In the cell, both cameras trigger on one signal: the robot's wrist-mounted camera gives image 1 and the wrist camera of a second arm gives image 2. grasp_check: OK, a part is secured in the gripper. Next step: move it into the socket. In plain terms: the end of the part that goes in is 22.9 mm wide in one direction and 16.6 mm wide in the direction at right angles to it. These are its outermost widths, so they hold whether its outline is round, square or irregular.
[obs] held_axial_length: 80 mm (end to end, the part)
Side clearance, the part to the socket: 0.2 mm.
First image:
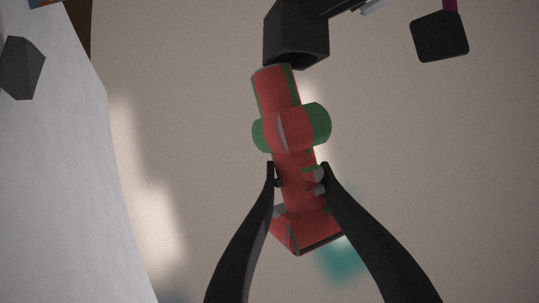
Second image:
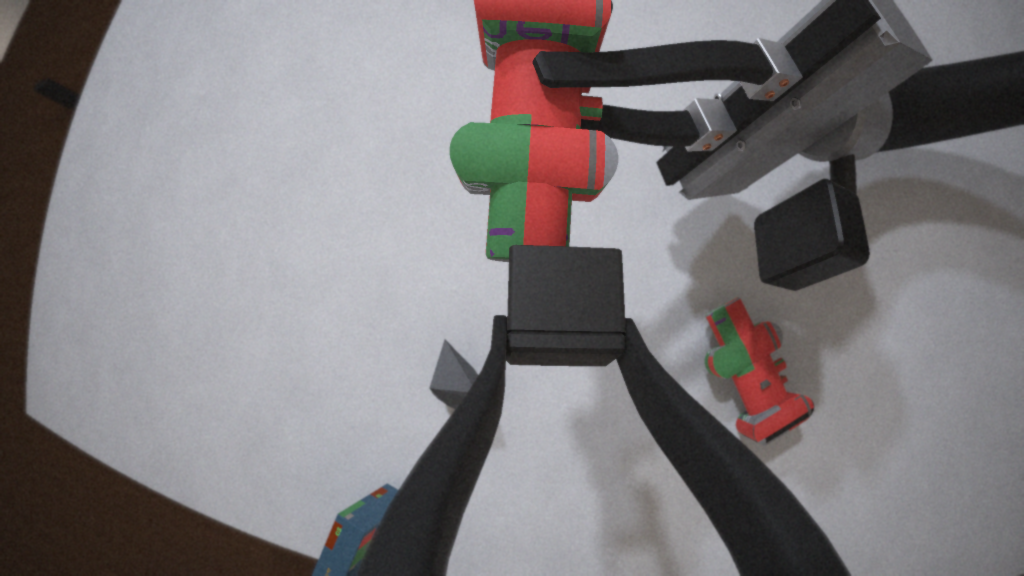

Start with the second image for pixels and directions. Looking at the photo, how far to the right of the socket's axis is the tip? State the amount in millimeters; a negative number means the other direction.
-9.4
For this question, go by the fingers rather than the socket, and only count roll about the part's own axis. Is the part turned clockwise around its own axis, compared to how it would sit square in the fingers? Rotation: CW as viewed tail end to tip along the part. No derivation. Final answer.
Yes
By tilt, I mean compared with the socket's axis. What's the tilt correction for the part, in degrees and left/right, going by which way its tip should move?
3° right
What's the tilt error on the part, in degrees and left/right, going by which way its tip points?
3° left
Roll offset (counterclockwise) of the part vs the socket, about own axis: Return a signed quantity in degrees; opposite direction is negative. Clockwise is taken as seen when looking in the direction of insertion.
-1
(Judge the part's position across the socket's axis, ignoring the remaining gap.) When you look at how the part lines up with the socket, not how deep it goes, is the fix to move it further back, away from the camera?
No
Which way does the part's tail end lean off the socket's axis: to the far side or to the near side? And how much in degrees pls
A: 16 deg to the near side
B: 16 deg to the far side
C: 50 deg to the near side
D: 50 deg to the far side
A
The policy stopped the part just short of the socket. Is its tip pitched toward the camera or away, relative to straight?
Its tip is pitched away from the camera.
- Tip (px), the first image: [269, 70]
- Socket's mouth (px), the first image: [293, 61]
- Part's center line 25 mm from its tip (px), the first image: [284, 123]
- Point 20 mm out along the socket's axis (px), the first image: [293, 106]
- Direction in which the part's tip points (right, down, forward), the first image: [-0.26, -0.96, -0.09]
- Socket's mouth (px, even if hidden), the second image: [562, 261]
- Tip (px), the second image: [526, 261]
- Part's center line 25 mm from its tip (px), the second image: [532, 173]
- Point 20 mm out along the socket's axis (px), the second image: [561, 193]
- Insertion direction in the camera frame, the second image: [-0.02, 0.95, -0.31]
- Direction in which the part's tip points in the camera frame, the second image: [-0.07, 1.00, -0.03]
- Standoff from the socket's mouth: 2.9 mm
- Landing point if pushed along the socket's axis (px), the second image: [526, 271]
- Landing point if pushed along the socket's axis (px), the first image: [269, 64]
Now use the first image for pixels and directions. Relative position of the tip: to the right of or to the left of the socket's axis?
Left
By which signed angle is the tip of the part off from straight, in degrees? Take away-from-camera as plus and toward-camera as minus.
-3°
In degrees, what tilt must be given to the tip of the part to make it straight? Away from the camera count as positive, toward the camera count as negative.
+3°
